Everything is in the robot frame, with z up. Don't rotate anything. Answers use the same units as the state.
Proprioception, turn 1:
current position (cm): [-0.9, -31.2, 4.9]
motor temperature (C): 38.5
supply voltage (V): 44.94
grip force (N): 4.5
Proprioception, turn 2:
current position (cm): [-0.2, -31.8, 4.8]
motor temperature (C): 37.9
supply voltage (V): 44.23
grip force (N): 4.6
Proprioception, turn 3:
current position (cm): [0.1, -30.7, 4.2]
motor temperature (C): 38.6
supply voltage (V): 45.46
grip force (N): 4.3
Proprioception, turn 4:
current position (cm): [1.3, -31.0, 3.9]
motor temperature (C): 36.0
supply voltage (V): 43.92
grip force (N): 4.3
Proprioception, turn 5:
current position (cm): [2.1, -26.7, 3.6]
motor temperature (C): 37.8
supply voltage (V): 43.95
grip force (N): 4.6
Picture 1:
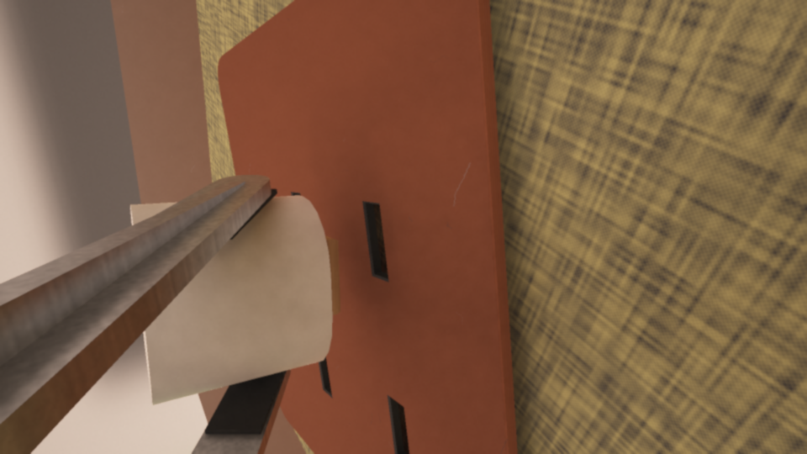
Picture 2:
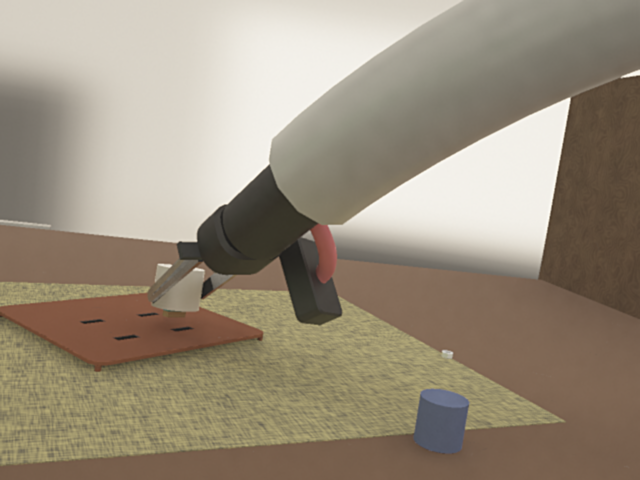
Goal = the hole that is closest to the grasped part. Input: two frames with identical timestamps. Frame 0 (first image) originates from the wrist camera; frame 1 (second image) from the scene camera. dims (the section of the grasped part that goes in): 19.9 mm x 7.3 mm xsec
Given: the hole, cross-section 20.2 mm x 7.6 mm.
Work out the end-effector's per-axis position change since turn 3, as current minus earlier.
[2.0, 4.0, -0.6]
